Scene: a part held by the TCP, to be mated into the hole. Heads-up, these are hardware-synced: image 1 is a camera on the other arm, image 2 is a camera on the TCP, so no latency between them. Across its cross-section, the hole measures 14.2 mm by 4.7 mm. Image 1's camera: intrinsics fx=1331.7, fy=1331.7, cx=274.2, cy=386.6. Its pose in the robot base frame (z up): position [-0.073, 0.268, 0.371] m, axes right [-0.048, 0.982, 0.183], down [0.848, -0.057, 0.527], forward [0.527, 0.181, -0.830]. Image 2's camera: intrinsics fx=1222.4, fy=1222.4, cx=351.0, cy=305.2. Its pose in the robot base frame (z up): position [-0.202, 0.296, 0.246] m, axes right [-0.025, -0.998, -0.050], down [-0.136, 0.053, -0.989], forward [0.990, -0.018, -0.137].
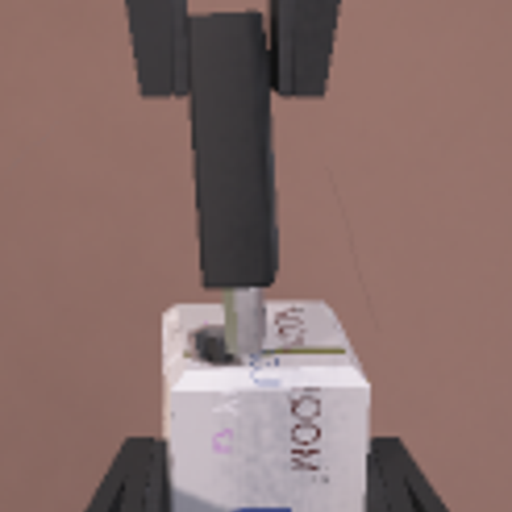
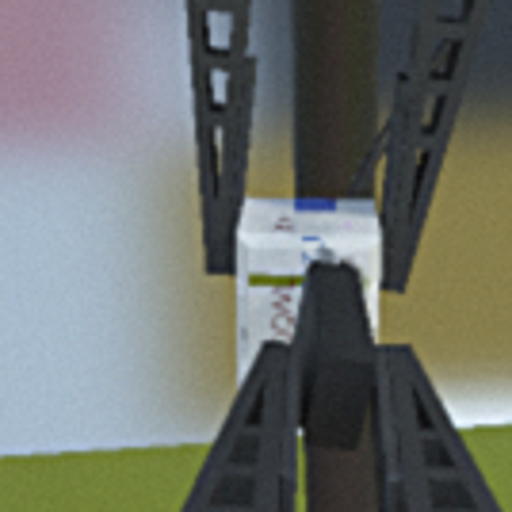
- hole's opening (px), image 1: [213, 345]
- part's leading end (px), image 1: [246, 345]
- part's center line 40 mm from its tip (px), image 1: [227, 35]
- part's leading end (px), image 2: [322, 282]
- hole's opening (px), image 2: [344, 298]
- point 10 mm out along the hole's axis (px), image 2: [346, 316]
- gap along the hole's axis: 1.0 mm
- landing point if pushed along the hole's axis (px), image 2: [322, 281]
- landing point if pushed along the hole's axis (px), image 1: [246, 352]
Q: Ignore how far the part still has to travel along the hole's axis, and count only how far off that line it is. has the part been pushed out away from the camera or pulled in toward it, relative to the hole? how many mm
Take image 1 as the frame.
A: pulled in toward the camera, 2.8 mm
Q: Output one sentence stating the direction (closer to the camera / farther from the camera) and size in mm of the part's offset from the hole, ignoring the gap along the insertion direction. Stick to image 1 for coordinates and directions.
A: The part is 2.8 mm closer to the camera.
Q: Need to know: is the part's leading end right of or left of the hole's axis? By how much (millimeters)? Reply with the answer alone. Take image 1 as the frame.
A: right, 4.5 mm
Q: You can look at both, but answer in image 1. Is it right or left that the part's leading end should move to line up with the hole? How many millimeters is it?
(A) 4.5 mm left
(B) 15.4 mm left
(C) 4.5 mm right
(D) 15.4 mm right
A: A
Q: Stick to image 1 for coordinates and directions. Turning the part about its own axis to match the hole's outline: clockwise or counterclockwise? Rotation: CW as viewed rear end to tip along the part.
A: counterclockwise
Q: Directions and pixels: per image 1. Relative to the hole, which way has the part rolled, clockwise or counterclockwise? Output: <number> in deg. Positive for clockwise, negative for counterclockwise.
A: 10
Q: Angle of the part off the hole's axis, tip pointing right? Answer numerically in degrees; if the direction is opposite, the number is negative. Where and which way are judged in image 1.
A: 4
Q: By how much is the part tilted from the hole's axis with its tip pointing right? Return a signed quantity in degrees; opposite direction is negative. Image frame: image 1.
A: 4
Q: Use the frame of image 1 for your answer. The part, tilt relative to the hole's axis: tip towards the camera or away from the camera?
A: towards
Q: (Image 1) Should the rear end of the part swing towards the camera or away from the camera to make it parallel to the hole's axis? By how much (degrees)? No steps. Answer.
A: towards, 8 degrees
